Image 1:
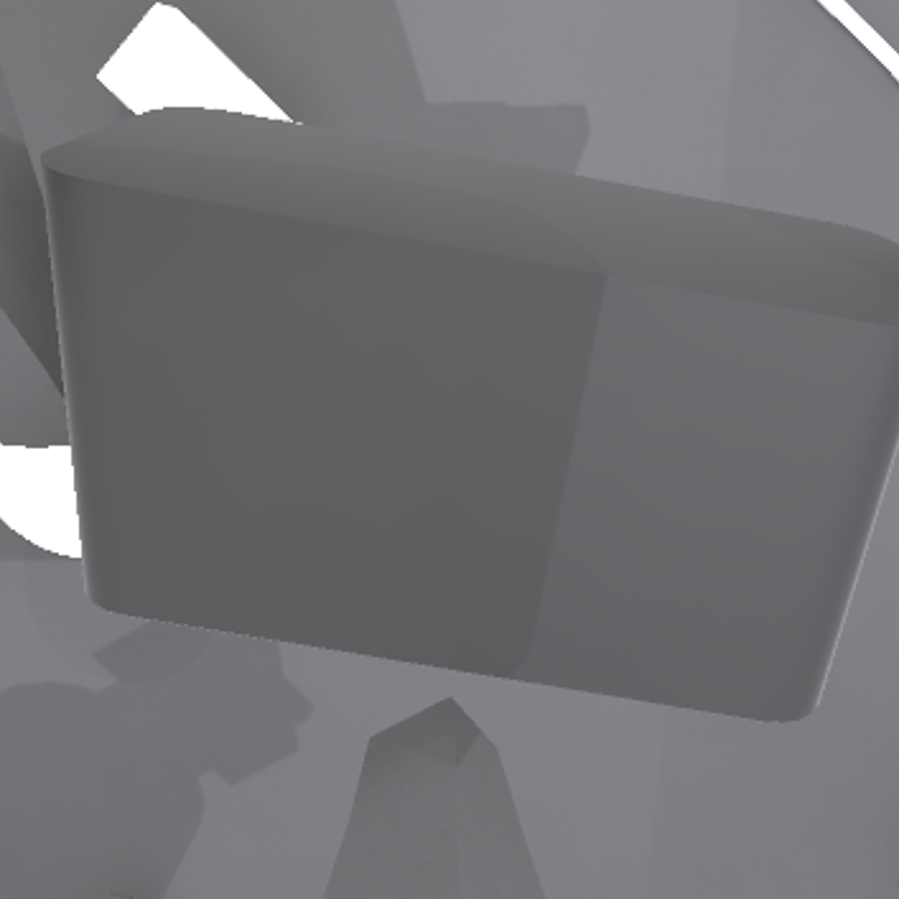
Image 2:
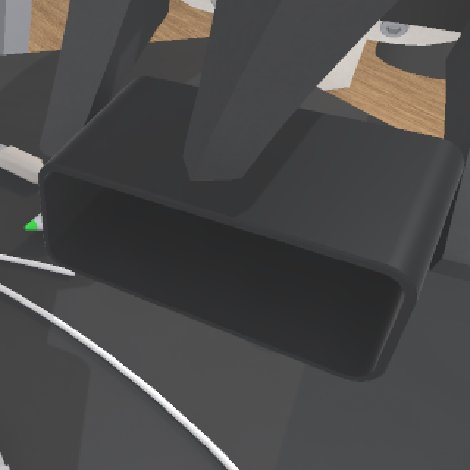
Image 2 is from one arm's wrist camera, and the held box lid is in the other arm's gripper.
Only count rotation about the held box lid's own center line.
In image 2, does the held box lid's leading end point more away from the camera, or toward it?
toward

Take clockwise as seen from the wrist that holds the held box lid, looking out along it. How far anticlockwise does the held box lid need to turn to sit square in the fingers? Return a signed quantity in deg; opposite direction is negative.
6

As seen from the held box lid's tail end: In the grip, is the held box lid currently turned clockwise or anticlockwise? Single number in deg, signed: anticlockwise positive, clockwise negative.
-6

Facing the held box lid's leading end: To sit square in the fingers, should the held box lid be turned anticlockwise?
no

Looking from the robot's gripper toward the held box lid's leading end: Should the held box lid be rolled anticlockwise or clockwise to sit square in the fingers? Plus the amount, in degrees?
6° anticlockwise
